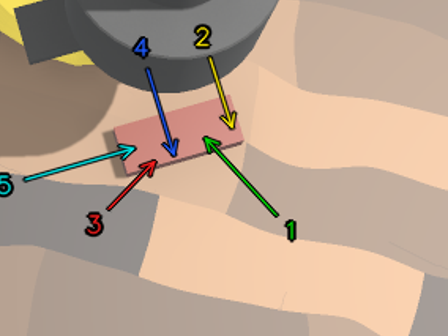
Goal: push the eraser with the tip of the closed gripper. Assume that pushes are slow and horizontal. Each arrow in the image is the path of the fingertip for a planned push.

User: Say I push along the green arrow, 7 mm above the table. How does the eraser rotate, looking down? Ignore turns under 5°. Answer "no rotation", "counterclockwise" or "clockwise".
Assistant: counterclockwise
